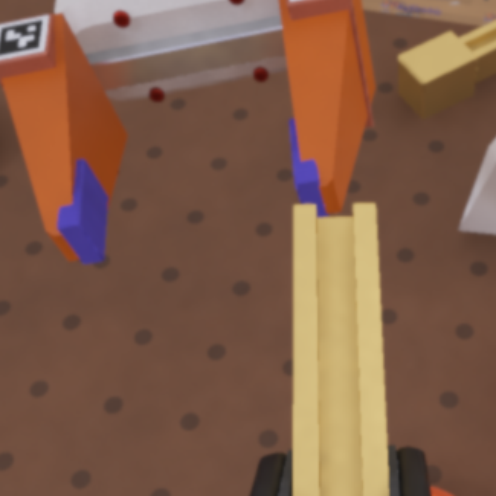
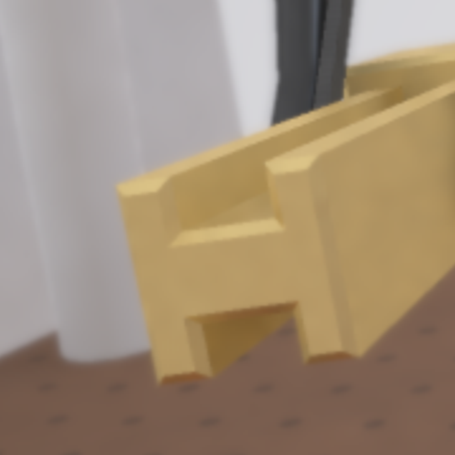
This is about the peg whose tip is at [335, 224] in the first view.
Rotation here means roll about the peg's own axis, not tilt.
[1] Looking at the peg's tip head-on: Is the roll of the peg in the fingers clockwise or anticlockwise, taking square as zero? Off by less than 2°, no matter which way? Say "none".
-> anticlockwise
